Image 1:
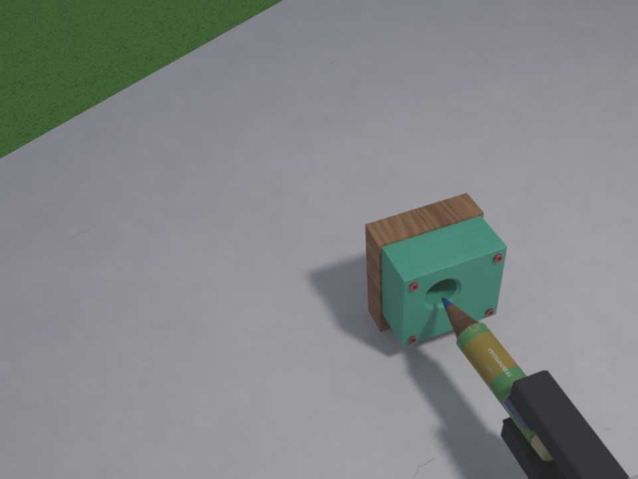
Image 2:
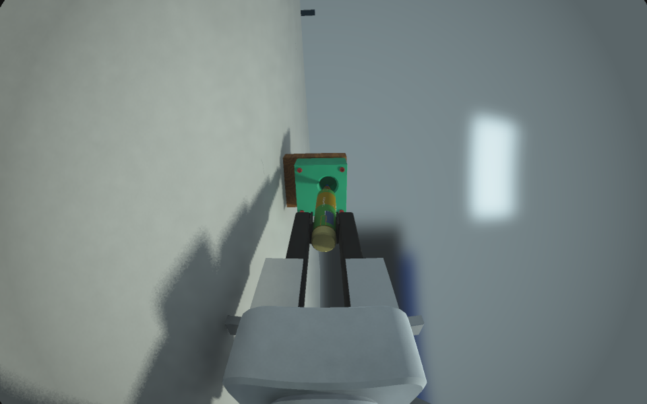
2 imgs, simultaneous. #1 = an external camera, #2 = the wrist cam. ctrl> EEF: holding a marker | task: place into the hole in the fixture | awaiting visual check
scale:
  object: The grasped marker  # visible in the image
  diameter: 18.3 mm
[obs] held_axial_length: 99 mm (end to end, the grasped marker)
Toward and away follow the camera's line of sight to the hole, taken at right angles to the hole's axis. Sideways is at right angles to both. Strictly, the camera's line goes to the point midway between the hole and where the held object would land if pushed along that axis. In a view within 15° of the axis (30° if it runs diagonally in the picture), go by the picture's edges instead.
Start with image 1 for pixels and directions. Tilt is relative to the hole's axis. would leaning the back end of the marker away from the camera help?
no

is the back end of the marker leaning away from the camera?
yes
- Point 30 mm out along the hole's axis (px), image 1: (470, 334)
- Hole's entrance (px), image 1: (442, 294)
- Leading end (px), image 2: (327, 185)
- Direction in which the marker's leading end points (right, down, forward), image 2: [0.04, -0.49, 0.87]
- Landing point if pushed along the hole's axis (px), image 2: (327, 184)
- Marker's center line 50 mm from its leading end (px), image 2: (325, 208)
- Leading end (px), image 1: (442, 298)
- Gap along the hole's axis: 1.9 mm

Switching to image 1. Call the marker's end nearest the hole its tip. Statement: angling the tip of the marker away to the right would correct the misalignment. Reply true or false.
true

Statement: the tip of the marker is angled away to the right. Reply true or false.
false
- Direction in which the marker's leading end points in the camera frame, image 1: [-0.41, -0.63, 0.66]
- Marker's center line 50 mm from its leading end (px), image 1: (496, 367)
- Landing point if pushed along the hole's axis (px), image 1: (440, 295)
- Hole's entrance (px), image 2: (327, 185)
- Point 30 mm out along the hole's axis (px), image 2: (328, 196)

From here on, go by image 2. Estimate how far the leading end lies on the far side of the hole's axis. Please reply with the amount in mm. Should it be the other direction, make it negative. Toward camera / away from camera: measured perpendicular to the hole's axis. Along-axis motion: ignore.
-0.9

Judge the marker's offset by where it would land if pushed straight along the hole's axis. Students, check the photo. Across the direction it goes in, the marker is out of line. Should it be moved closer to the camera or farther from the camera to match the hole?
Farther
